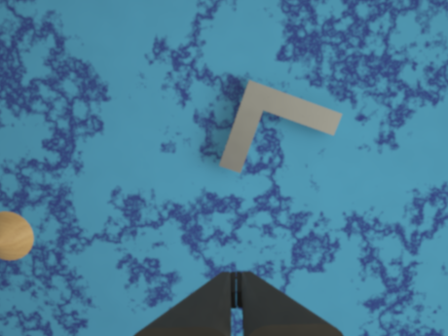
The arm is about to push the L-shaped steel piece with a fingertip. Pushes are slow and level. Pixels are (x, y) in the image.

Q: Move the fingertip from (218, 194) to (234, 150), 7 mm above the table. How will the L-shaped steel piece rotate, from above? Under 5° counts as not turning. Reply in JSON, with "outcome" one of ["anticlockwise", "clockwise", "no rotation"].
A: {"outcome": "clockwise"}
